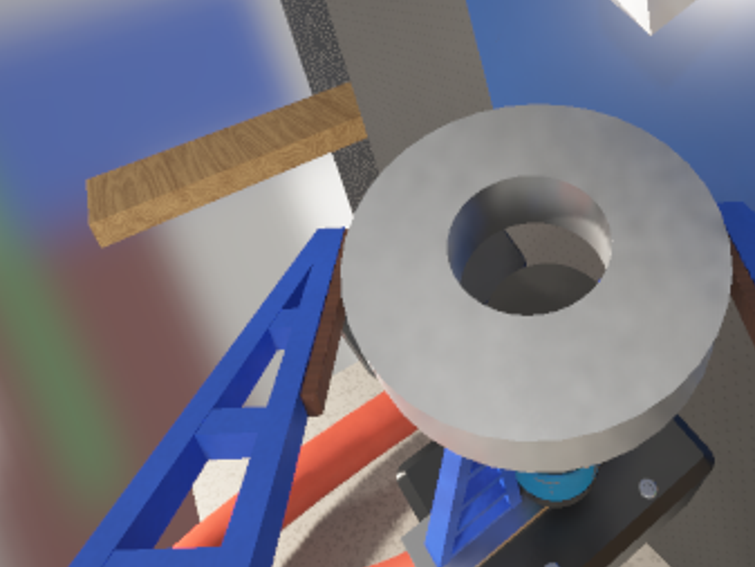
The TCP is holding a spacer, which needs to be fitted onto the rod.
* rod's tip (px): (549, 321)
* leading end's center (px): (533, 284)
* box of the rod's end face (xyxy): [483, 263, 616, 387]
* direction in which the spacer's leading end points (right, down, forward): [0.13, 0.66, 0.74]
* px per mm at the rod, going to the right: 5.7
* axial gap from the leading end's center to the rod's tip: 1.3 cm
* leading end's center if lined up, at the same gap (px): (548, 285)
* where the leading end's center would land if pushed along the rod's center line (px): (535, 320)

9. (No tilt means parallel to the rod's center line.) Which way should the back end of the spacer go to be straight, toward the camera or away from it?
Toward the camera, by 2°.

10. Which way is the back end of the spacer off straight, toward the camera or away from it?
Away from the camera, by 2°.
